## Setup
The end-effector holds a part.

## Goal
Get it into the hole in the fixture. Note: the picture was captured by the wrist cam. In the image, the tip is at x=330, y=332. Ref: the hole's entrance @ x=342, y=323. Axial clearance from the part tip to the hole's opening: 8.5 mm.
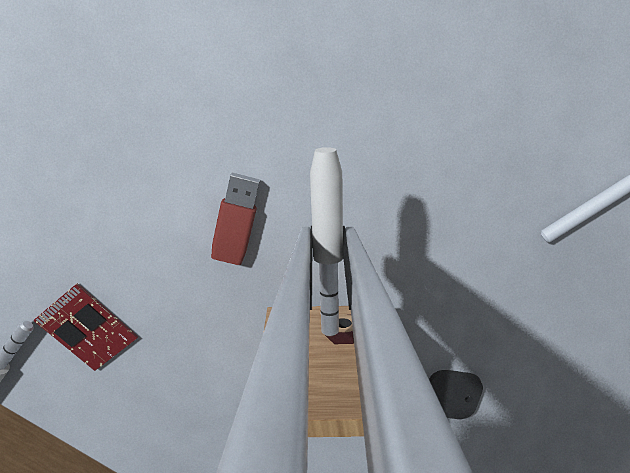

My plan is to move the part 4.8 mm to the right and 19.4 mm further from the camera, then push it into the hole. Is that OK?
Yes. It's already straight, so go ahead.
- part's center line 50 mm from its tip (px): x=326, y=201
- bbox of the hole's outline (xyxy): [334, 318, 351, 327]
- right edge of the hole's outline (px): x=351, y=323
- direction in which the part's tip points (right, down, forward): [0.03, 0.91, 0.40]
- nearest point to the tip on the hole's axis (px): x=343, y=304
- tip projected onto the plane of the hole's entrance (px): x=330, y=352
